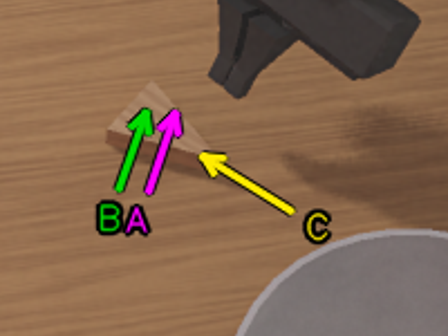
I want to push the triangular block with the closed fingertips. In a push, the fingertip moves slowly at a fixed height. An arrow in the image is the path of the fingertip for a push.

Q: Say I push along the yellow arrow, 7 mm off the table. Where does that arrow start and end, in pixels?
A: From (291, 210) to (203, 156)

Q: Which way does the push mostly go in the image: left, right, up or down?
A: left

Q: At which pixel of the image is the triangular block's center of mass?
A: (158, 129)

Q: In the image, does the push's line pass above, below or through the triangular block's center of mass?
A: Through it

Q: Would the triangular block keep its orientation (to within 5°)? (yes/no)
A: yes
